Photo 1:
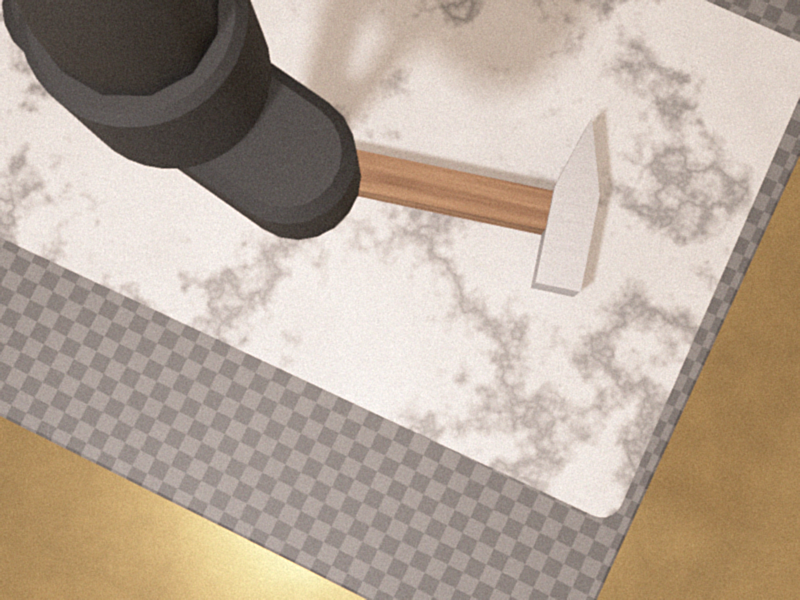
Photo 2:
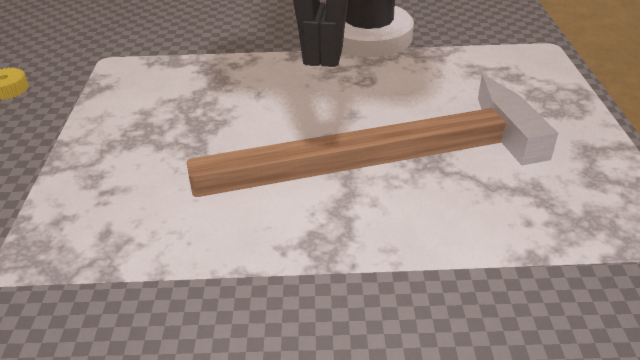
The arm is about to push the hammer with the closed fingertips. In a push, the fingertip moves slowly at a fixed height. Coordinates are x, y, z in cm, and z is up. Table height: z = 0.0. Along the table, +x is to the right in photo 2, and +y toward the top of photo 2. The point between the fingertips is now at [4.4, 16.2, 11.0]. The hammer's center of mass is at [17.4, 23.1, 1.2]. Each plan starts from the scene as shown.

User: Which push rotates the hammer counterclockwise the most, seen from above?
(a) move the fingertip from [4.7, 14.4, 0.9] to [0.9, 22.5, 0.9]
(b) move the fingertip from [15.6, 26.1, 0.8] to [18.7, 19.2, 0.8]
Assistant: (b)
